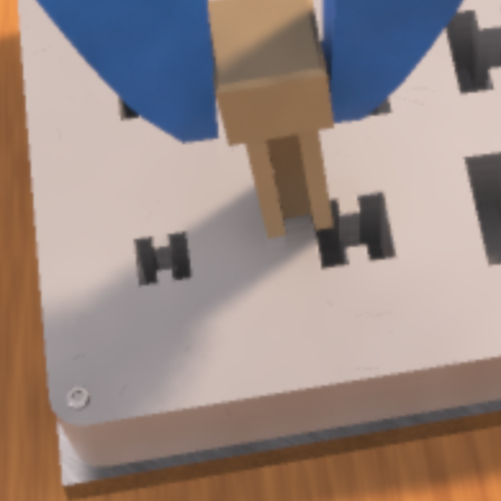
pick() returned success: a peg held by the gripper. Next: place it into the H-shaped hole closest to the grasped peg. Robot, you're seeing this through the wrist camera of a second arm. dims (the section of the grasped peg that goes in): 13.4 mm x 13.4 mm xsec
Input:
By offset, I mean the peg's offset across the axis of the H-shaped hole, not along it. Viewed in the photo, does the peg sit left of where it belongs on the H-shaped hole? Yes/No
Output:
Yes
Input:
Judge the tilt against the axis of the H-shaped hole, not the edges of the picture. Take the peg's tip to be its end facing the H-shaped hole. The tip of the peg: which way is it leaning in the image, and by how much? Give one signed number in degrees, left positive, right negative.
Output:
-2.9°
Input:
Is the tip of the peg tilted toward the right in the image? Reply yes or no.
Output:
yes
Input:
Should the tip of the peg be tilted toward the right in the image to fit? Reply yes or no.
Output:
no
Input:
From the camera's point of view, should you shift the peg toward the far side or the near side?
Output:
The near side
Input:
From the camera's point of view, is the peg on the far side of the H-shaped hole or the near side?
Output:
The far side
